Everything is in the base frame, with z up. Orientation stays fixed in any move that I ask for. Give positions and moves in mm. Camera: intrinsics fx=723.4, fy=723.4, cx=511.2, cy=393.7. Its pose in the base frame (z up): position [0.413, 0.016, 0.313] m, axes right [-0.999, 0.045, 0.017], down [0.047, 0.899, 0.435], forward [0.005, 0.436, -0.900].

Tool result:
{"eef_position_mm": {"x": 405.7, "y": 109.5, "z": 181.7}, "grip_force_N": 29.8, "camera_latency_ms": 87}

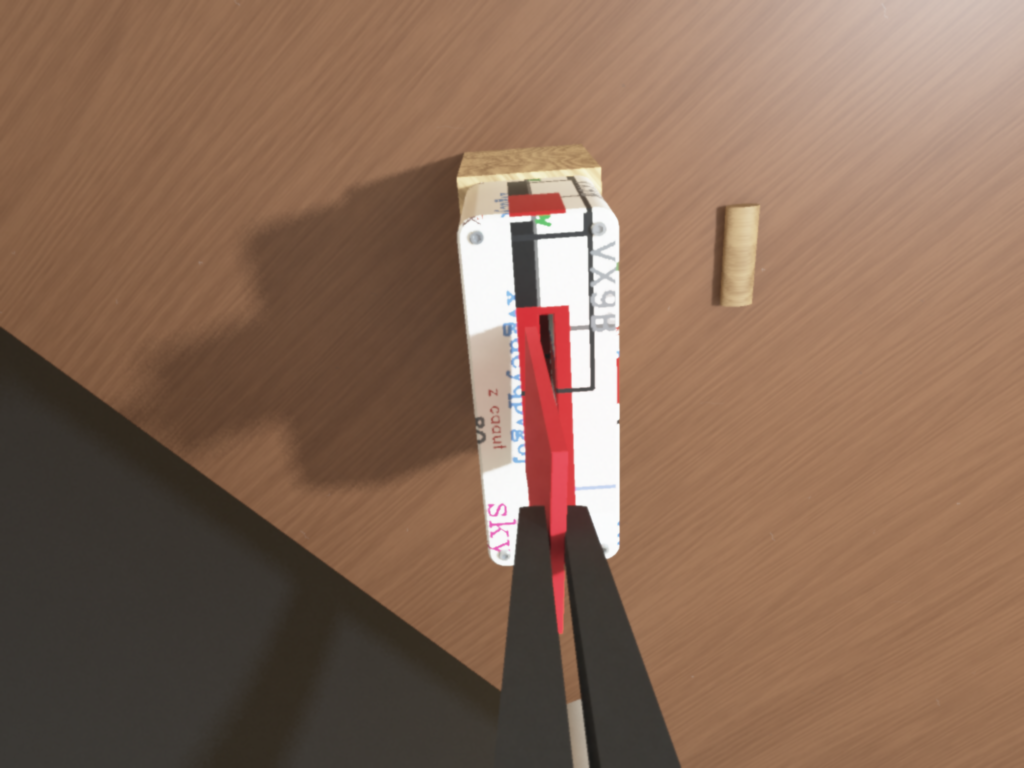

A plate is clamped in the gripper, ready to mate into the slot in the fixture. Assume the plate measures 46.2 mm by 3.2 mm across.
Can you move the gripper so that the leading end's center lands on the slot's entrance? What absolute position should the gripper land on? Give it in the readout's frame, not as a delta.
{"x": 399.6, "y": 109.6, "z": 173.8}
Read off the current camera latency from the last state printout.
87 ms
